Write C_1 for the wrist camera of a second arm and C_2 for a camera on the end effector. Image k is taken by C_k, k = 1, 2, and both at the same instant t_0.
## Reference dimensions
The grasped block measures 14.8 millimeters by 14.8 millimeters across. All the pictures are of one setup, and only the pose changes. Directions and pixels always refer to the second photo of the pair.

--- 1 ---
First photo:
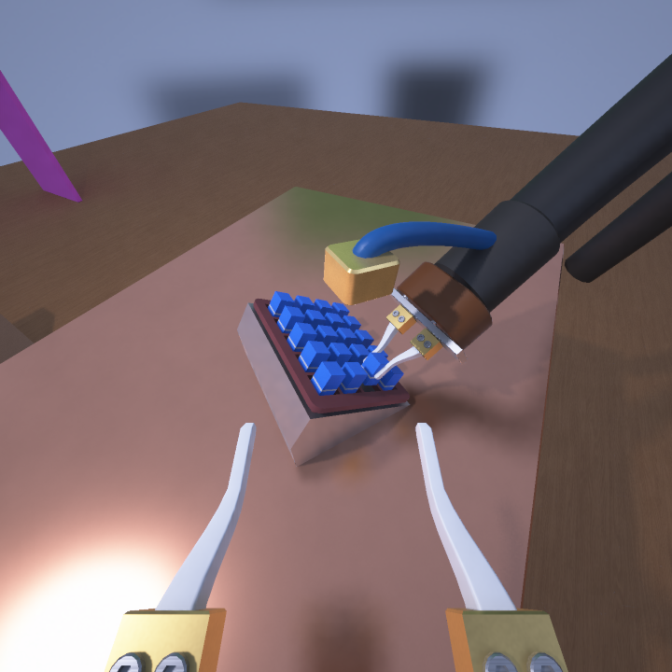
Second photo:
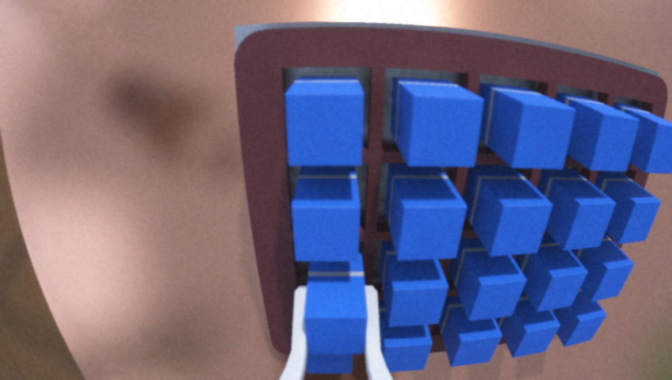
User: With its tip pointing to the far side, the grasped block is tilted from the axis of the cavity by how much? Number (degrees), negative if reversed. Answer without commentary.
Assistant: 0
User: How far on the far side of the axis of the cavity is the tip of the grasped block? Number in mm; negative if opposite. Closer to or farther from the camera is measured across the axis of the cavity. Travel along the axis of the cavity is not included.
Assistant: -0.3
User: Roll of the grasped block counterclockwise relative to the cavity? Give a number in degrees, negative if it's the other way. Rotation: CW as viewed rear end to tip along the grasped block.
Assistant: 0
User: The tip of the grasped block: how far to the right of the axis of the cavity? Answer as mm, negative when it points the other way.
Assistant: 2.2

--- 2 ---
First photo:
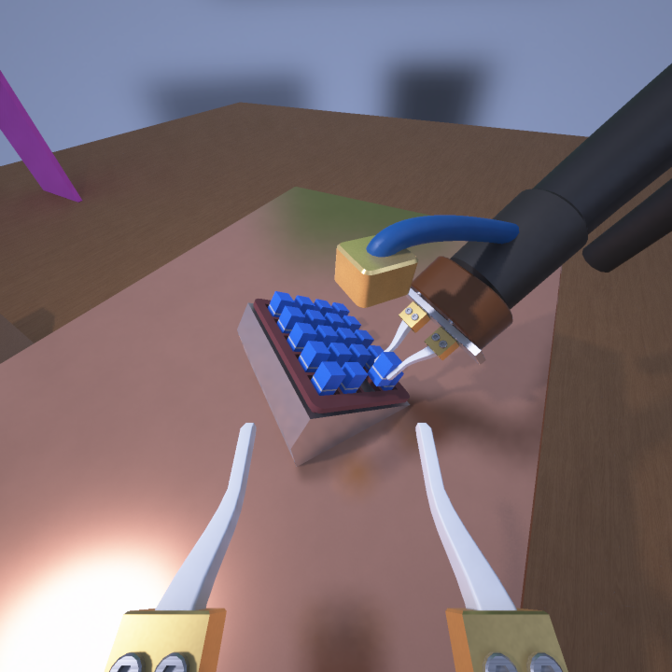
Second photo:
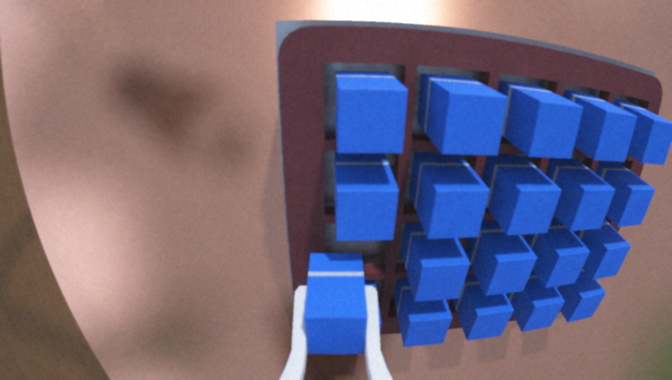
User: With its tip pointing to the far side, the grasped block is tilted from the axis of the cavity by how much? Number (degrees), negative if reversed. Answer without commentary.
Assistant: 2
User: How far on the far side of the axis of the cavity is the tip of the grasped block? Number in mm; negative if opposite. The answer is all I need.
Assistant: -0.8
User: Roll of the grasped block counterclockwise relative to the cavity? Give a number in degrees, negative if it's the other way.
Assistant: 0
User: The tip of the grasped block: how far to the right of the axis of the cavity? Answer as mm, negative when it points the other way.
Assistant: -7.2

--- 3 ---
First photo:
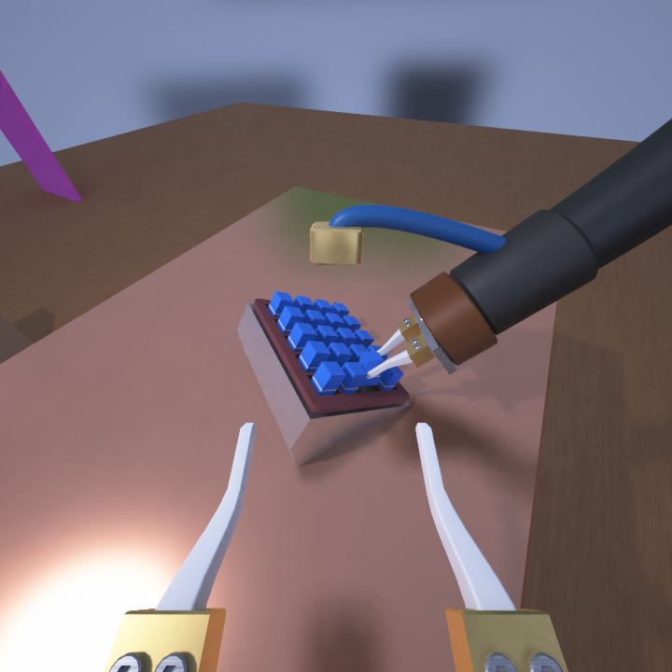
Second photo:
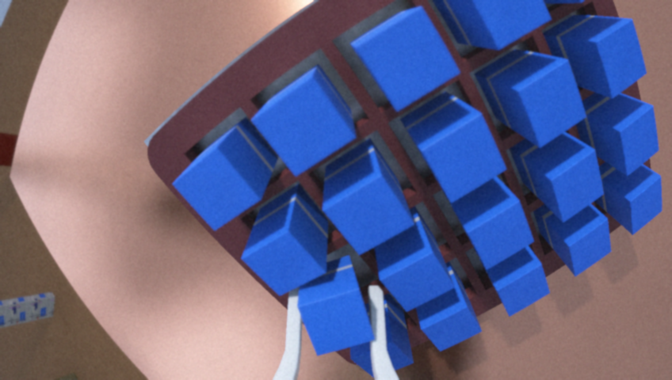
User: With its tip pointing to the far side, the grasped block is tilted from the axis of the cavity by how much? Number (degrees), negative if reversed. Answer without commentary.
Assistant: 19
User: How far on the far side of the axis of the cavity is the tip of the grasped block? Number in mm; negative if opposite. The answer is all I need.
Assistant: -1.8
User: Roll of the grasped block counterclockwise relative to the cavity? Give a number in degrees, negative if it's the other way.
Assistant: -18
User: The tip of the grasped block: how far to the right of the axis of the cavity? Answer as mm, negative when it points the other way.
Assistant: -2.1
